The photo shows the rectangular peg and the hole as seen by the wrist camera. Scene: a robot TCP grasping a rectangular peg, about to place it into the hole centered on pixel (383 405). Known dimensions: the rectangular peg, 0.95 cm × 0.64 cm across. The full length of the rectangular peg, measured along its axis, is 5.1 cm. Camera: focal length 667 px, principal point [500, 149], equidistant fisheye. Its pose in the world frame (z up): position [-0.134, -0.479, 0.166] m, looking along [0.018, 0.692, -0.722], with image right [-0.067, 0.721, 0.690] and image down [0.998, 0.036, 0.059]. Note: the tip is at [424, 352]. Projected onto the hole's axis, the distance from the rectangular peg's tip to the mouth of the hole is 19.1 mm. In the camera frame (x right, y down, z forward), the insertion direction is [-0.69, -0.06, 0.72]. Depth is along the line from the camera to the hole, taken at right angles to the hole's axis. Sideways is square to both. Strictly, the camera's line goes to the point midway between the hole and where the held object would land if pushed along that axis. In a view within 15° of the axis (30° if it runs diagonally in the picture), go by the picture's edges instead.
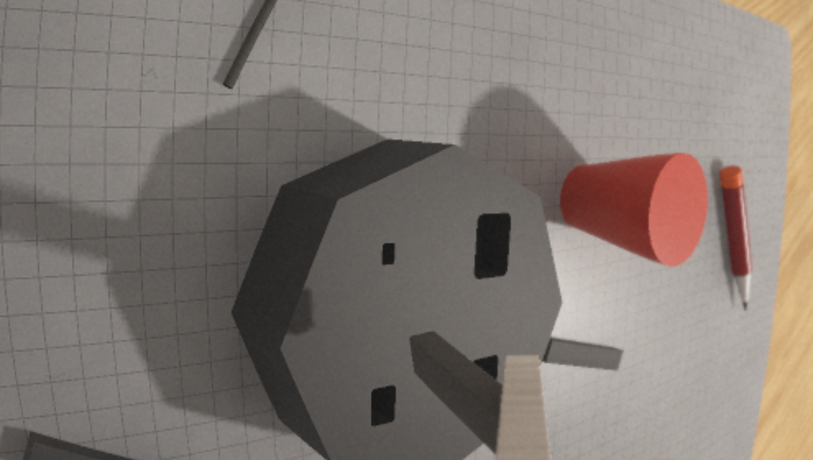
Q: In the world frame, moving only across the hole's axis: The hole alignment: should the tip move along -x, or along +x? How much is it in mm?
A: +x, 21 mm

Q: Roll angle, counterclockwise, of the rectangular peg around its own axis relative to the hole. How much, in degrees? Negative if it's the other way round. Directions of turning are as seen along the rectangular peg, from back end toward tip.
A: 10

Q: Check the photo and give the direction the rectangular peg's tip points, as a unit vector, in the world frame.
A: [0.01, 0.31, -0.95]

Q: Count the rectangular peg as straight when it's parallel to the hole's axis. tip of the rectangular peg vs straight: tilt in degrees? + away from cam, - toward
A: +15°

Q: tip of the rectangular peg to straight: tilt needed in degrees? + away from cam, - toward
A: -15°

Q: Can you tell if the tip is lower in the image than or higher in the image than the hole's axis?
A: Higher

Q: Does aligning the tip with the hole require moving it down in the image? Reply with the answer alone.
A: Yes

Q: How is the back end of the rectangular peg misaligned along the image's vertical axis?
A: Tilted down

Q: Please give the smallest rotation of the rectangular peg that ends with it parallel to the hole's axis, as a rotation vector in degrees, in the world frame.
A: [-18, 1, 0]

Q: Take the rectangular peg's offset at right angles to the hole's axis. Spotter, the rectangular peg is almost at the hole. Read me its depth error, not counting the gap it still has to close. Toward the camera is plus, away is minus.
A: +14 mm

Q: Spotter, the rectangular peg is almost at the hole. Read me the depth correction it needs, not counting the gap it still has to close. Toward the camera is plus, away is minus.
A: -14 mm

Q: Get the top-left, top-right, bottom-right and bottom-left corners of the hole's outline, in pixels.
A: [371, 389], [395, 384], [394, 421], [370, 427]

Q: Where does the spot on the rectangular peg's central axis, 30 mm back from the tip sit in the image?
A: [477, 400]

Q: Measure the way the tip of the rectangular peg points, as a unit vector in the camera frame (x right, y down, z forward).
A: [-0.44, -0.04, 0.90]

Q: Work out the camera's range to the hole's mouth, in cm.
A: 17.8 cm

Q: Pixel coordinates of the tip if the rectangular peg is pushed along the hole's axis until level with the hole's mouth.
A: [378, 330]

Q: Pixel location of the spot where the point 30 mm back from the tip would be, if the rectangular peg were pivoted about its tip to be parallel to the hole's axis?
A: [517, 394]
